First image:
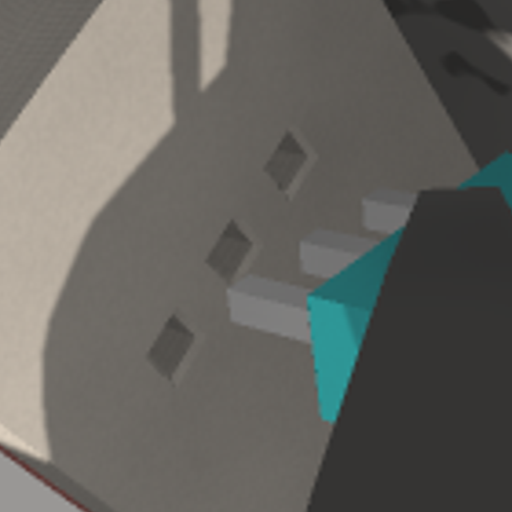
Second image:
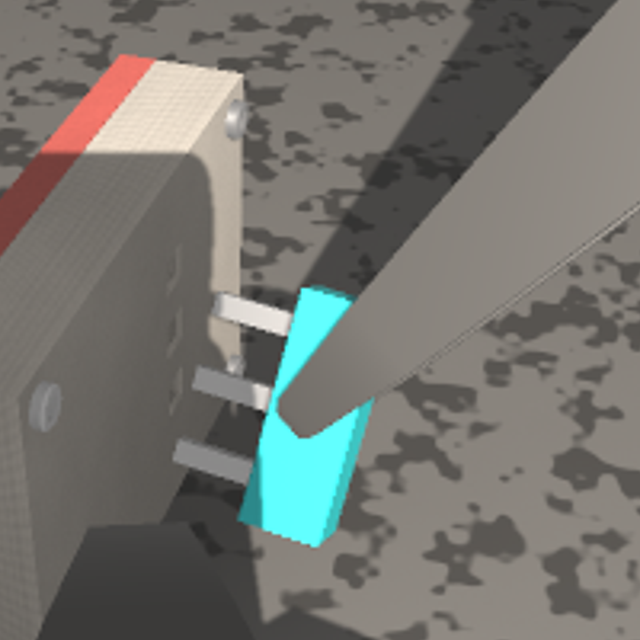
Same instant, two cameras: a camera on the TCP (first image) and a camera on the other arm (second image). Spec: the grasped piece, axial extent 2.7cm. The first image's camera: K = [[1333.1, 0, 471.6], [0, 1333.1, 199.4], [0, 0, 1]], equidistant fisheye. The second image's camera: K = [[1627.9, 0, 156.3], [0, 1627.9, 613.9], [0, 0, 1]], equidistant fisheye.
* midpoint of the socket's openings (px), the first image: (235, 252)
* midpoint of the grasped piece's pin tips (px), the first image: (310, 250)
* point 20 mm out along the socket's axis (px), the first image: (385, 298)
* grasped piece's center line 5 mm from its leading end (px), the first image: (349, 258)
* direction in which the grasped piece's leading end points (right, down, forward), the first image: [-0.87, -0.16, 0.47]
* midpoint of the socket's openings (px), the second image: (175, 331)
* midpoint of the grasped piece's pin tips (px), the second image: (197, 376)
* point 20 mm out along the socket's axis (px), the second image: (297, 358)
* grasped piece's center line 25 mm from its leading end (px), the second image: (349, 423)
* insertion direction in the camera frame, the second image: [-0.94, -0.25, 0.25]
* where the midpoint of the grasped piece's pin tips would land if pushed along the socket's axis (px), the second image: (166, 369)
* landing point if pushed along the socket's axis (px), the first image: (273, 239)

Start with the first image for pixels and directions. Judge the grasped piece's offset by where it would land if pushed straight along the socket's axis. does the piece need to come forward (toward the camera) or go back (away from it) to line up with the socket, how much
forward, 5.5 mm

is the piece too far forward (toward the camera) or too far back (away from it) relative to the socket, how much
too far back, 5.5 mm

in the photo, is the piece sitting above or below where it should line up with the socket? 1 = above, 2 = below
1

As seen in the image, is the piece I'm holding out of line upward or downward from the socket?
upward

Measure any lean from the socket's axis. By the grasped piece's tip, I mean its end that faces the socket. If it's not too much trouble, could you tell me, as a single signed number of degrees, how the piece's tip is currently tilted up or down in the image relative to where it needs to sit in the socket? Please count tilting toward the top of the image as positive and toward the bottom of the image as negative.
-2.9°

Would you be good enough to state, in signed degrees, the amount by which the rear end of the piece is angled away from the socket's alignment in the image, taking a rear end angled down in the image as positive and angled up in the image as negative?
-2.9°

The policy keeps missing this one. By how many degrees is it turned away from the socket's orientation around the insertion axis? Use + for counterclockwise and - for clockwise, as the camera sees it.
-33.3°

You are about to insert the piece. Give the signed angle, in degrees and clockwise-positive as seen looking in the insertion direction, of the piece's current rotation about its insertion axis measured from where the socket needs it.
+33.3°

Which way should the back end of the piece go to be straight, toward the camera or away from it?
Toward the camera, by 3.5°.
